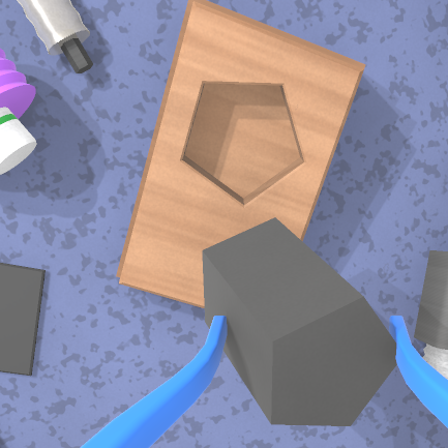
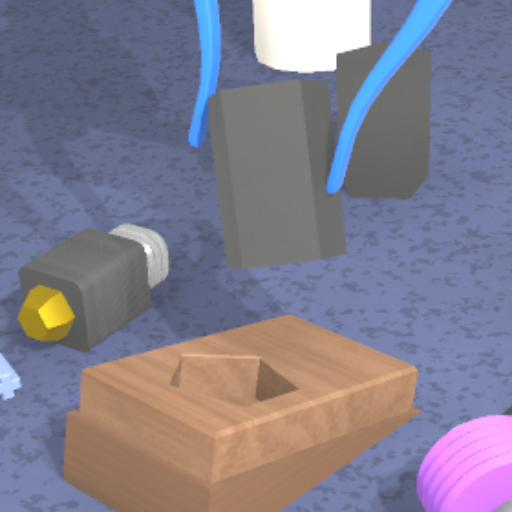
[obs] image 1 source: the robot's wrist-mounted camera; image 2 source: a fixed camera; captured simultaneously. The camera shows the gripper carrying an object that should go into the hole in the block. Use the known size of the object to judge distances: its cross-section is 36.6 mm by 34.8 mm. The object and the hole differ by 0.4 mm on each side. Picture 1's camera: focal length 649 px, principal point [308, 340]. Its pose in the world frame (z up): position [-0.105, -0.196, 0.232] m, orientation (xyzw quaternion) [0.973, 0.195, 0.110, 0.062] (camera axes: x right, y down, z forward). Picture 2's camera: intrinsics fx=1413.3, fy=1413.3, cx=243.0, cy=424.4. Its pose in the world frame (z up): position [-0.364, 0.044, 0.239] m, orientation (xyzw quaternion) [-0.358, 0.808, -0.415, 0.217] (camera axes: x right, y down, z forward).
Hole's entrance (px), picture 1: [243, 140]
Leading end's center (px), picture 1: [255, 279]
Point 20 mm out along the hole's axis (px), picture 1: [245, 148]
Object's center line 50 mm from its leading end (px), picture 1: [332, 368]
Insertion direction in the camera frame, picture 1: [-0.11, -0.38, 0.92]
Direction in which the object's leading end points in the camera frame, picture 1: [-0.42, -0.49, 0.76]
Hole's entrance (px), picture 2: [231, 377]
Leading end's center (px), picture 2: [285, 262]
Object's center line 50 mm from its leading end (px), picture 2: [265, 91]
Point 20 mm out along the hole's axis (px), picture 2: [238, 310]
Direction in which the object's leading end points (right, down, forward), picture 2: [0.12, 0.98, 0.15]
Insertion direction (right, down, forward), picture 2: [-0.11, 0.91, 0.41]
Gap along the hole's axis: 24.7 mm
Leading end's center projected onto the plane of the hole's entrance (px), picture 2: [275, 339]
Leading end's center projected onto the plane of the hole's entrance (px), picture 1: [252, 256]
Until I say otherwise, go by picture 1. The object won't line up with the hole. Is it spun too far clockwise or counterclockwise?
It's spun 20° too far counterclockwise.
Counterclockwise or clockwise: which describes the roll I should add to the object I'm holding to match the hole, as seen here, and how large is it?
Clockwise, 20°.
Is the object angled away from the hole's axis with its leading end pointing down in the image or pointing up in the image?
Up
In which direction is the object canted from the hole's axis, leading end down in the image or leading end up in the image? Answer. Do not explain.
Up
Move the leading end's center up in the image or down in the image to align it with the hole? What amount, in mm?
Up, 36.3 mm
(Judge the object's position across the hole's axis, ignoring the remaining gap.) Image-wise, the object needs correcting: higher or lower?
Higher
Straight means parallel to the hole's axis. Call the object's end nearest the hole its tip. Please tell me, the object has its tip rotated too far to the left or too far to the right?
Too far to the left.
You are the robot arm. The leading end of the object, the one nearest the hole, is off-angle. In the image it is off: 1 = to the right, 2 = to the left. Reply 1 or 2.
2
